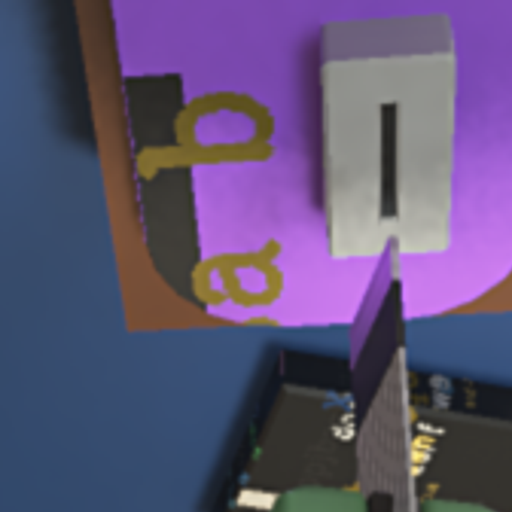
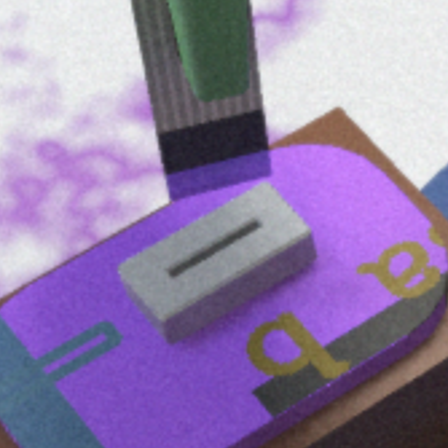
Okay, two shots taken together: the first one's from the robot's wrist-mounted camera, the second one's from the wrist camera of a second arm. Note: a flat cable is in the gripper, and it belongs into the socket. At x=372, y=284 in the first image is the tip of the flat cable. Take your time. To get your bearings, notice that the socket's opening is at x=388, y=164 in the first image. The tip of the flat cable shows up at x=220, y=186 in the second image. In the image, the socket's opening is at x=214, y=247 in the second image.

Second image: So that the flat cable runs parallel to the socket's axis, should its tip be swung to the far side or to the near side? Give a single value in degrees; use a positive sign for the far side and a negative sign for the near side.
1.0
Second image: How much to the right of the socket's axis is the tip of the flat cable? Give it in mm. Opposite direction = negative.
3
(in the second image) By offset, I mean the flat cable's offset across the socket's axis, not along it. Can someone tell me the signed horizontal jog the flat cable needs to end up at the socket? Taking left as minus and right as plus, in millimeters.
-3 mm
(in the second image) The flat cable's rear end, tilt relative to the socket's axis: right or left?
right
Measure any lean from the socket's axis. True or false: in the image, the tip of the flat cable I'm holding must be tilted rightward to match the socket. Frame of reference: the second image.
True
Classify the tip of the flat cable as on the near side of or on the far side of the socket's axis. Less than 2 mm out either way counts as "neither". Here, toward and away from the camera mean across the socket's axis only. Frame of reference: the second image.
neither
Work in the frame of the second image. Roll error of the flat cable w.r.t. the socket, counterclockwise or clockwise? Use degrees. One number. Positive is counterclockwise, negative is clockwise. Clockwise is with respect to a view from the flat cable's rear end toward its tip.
-15.2
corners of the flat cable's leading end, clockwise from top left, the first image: x=389, y=235, x=398, y=236, x=357, y=330, x=349, y=329
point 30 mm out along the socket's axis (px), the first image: x=418, y=470
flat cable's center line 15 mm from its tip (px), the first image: x=383, y=452
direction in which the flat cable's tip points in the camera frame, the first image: [0.05, -0.82, 0.57]
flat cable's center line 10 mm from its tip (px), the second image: x=210, y=119
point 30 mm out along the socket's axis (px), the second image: x=156, y=56
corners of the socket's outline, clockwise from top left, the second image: x=166, y=270, x=255, y=218, x=261, y=224, x=172, y=276
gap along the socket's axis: 11 mm
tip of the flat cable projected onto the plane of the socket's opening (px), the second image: x=238, y=248
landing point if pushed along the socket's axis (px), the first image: x=364, y=185
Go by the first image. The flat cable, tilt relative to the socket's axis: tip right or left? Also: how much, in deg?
right, 1.0°
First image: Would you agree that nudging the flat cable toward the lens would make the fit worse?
No
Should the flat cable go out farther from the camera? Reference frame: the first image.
No
